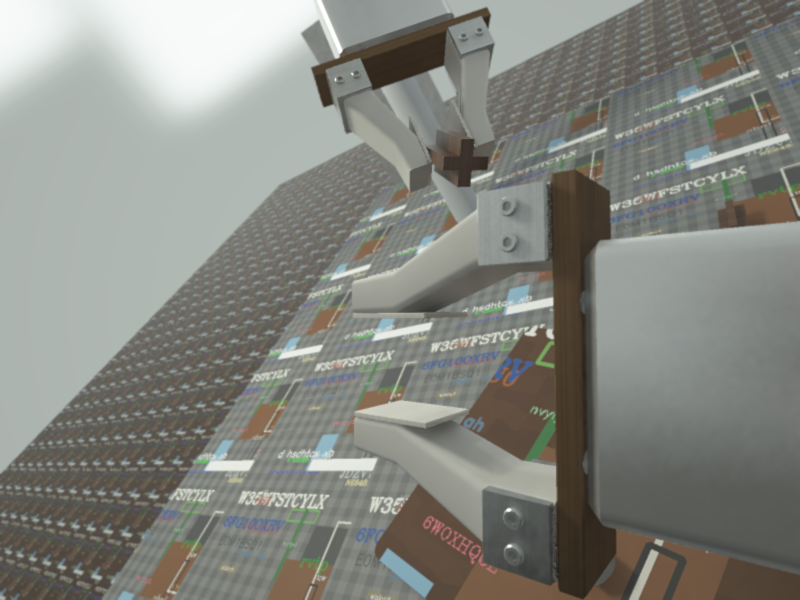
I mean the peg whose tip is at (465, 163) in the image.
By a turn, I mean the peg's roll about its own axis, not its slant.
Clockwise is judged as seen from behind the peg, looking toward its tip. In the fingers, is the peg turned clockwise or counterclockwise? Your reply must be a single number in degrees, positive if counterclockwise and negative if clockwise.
19
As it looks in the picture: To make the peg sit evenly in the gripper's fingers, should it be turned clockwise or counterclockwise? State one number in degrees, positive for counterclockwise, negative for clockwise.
19
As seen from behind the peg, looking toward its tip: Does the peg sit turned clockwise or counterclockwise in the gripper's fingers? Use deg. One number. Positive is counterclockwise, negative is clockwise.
19
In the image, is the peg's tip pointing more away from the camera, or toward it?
toward
